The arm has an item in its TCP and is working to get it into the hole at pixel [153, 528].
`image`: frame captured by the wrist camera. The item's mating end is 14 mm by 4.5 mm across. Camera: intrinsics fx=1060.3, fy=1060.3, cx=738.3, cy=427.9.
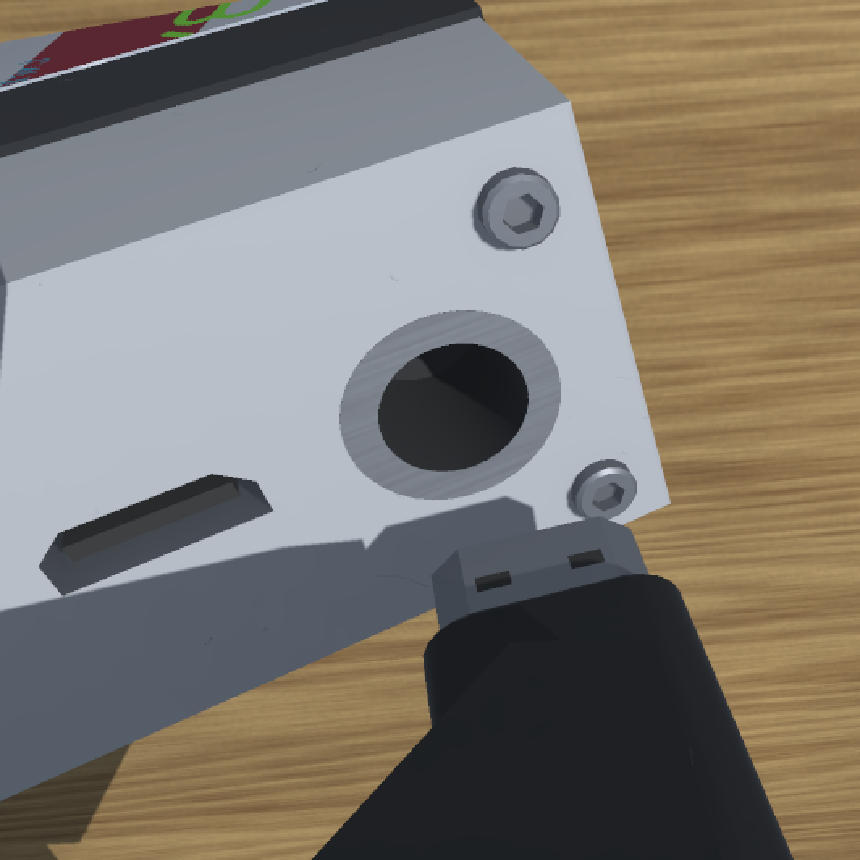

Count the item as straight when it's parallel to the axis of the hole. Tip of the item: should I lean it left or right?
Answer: Left.

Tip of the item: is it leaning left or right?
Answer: Right.

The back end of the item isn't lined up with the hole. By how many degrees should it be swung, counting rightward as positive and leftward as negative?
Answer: +7°

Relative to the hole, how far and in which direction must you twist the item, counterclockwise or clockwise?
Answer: Twist it 8° counterclockwise.

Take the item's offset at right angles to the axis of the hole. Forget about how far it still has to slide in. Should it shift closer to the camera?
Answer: Yes

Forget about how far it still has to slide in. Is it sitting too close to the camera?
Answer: No

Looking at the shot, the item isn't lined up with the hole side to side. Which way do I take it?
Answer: Left

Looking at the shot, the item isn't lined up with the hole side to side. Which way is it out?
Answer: Right
